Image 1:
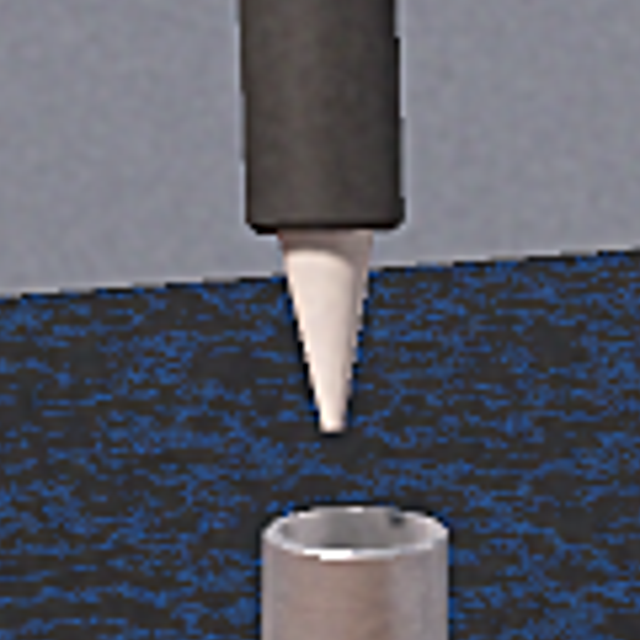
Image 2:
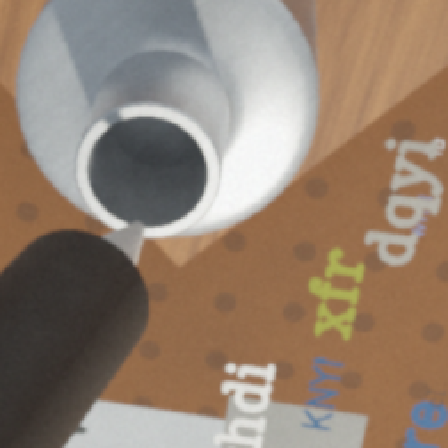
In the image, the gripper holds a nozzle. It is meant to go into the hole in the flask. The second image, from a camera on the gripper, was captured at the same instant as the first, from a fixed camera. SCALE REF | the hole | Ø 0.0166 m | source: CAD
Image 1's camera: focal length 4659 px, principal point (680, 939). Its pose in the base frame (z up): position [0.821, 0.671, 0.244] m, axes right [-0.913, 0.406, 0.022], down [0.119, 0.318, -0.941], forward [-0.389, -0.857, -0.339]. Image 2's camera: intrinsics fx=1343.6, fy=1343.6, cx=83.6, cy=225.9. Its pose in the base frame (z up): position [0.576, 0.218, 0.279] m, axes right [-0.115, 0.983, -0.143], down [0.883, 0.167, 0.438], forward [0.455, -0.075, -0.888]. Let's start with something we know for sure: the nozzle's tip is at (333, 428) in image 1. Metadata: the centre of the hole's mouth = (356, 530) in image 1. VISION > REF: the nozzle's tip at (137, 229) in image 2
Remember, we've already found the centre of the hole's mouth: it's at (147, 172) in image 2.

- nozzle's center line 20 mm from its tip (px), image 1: (326, 240)
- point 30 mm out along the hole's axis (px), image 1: (356, 255)
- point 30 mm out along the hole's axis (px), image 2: (121, 278)
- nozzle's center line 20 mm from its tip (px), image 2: (84, 291)
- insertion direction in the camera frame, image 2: [0.14, -0.44, 0.89]
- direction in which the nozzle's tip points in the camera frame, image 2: [0.34, -0.36, 0.87]
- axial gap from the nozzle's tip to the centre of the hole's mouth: 11.5 mm
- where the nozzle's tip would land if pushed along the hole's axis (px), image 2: (146, 191)
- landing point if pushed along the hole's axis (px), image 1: (333, 533)

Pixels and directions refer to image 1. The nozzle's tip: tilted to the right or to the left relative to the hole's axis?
right

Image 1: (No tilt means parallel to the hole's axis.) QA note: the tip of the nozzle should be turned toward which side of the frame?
Left

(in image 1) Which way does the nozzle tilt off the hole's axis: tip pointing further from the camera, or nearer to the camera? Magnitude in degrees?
12.1° nearer

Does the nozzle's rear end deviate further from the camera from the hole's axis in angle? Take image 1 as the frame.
yes

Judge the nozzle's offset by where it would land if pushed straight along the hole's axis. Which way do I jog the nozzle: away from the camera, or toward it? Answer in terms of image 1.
away

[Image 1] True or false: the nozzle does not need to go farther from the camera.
False

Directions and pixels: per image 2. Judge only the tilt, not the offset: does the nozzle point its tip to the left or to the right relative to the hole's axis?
right

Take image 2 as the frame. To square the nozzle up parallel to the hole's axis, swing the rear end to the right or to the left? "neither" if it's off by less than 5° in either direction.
right
